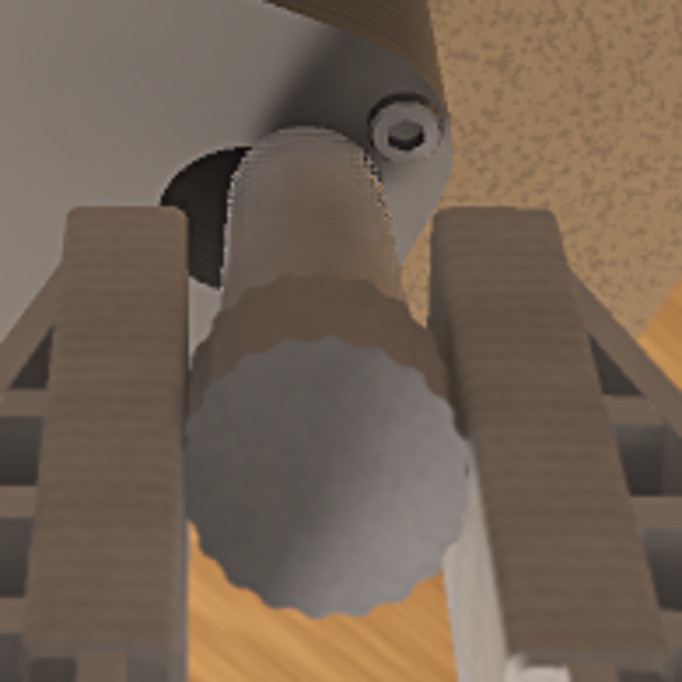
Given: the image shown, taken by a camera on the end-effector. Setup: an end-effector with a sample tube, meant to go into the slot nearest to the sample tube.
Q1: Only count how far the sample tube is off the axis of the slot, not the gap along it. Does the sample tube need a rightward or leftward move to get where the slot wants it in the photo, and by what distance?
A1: Leftward, 4 mm
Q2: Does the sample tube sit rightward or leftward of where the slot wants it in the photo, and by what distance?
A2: Rightward, 4 mm
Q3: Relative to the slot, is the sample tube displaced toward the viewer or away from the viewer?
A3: Toward the viewer
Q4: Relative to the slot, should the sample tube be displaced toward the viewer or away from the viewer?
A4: Away from the viewer
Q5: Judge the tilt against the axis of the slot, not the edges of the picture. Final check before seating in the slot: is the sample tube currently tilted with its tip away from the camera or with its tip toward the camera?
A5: It is tilted with its tip 22° away from the camera.
